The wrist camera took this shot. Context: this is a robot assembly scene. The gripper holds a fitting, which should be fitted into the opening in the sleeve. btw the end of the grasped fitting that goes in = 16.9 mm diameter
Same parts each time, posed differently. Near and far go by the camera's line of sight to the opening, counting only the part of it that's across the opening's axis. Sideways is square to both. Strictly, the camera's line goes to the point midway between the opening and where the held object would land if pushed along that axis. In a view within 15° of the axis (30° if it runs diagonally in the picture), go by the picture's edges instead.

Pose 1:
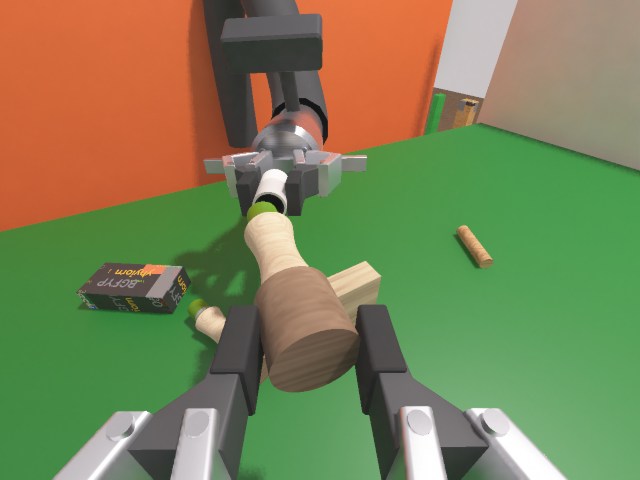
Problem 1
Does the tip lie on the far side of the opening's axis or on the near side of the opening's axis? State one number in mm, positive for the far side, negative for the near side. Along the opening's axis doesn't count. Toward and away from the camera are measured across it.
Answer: -2
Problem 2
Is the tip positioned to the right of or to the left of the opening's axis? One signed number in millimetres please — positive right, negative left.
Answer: -3
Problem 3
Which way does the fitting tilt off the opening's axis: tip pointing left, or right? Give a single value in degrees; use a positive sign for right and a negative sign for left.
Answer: -17
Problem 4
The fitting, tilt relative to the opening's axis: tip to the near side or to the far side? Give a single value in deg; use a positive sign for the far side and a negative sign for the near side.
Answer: 6

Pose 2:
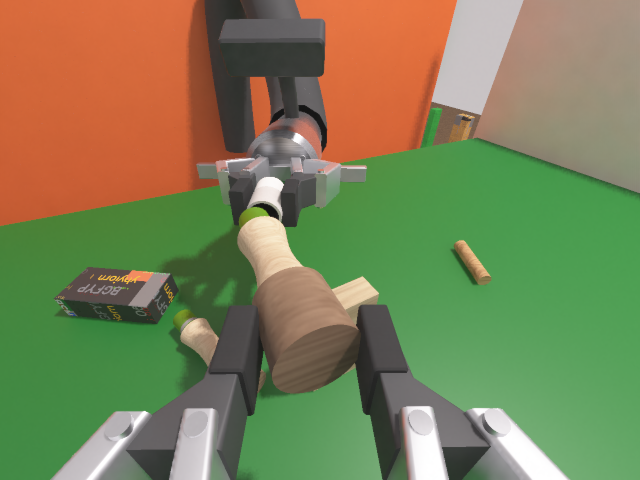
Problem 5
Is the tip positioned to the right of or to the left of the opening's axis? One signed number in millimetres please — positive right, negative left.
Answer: -4
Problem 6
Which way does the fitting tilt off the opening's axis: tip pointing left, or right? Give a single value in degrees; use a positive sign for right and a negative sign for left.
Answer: -19
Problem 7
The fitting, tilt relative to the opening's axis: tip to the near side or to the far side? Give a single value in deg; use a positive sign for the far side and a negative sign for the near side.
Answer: 8
